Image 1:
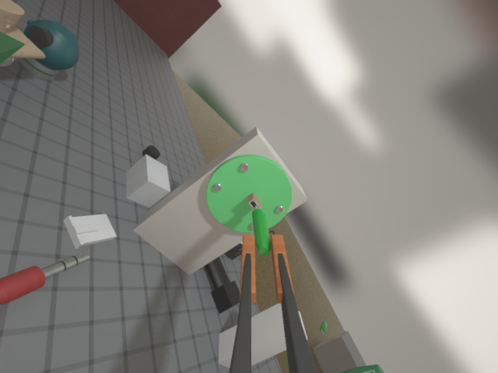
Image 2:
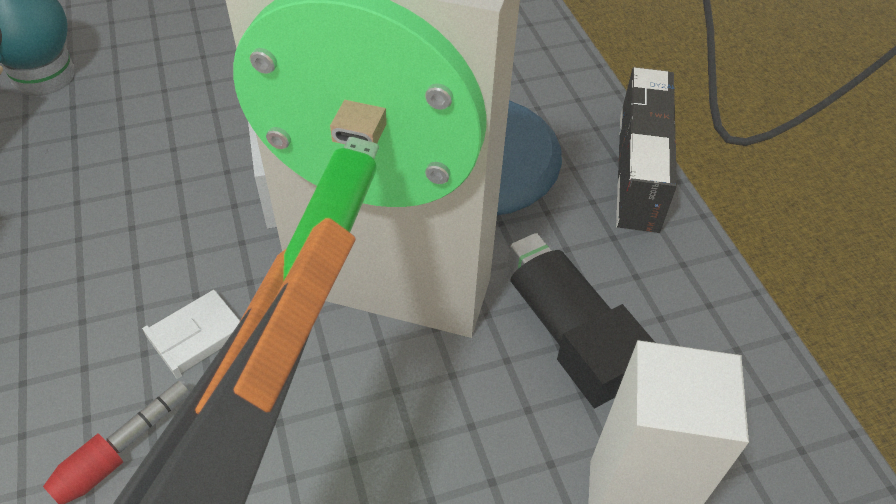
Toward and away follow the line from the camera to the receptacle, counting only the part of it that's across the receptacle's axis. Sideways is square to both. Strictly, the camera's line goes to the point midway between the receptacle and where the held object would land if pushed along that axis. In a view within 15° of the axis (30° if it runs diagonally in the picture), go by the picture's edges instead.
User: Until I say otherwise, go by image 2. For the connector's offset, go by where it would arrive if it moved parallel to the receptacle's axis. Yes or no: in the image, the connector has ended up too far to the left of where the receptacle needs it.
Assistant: No

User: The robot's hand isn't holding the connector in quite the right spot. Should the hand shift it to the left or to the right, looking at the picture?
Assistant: It should shift it to the left.

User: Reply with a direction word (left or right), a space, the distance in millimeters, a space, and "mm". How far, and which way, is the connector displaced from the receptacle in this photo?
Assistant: right 3.2 mm

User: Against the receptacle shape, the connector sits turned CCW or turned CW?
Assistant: CW

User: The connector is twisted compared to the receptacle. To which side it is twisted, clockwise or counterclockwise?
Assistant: Clockwise

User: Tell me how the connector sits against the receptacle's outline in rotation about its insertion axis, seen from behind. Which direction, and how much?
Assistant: Clockwise, 6 degrees

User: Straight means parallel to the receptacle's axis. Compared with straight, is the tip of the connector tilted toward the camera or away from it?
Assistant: The tip is tilted 2° away from the camera.

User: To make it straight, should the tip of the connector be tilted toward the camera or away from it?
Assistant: The tip should be tilted 2° toward the camera.

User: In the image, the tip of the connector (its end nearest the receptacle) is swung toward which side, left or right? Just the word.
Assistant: left

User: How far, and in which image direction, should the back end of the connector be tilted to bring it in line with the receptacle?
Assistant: 2° to the left

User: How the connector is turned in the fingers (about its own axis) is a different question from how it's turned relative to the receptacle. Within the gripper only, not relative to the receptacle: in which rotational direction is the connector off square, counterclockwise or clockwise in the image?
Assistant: Counterclockwise

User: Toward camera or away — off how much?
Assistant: 1.5 mm toward the camera.

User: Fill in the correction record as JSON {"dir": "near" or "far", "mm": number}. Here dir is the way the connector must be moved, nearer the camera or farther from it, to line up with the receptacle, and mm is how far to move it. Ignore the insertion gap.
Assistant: {"dir": "far", "mm": 1.5}
